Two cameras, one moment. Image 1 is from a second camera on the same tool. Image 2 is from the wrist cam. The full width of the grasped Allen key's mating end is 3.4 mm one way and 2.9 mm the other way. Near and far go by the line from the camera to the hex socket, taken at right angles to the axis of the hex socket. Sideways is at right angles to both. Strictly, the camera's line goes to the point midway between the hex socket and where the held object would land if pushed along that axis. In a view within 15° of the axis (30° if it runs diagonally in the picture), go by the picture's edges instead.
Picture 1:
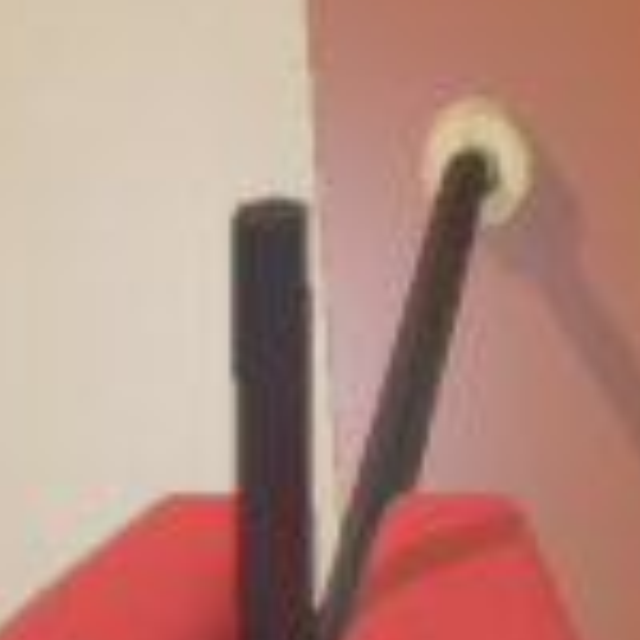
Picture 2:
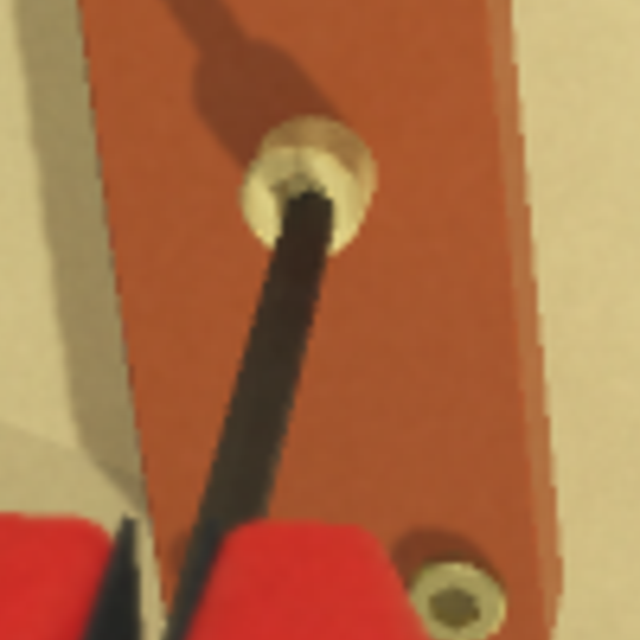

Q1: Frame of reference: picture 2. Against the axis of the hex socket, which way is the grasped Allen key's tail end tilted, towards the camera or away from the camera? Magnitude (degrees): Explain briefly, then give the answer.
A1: Tip at [311, 213]
30 mm back along its center line: [259, 413]
If it were straight, that would be at [204, 452]
The difference has a component of 55.1 px towards the camera
At about 15.97 px/mm, that's 55.1 / 15.97 = 3.5 mm
Its tail end leans asin(3.5 / 30) = 7° that way, so its tip points away from the camera
Answer: towards, 7 deg

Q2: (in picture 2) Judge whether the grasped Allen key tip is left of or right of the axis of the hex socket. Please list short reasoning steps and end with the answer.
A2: Tip at [311, 213], hex socket at [300, 205]
Gap along the axis ≈ 0.3 mm
Pushed straight in, it lands at [312, 210]
Its miss has a component of 13.5 px right
Scale that way ≈ 16.46 px/mm
Offset = 13.5 / 16.46 = 0.8 mm
Answer: right

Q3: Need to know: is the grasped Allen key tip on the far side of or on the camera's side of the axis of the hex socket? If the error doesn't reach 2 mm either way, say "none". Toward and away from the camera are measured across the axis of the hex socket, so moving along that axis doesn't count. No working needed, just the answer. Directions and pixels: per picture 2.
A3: none

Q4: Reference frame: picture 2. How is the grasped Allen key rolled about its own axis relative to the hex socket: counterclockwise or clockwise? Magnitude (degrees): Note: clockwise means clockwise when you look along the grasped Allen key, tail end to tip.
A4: Can't tell exactly from this view: probably between 27 deg clockwise and 4 deg counterclockwise. I'd look again from closer, or from another side.

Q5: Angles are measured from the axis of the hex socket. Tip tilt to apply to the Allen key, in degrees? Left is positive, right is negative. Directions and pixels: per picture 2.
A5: -3°

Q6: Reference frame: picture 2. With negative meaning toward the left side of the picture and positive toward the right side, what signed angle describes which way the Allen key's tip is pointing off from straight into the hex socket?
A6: -3°
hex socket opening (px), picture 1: [477, 172]
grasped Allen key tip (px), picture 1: [467, 169]
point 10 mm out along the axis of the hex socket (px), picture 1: [478, 215]
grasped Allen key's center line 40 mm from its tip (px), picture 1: [396, 444]
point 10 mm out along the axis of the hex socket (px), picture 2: [267, 276]
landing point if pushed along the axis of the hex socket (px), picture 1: [467, 168]
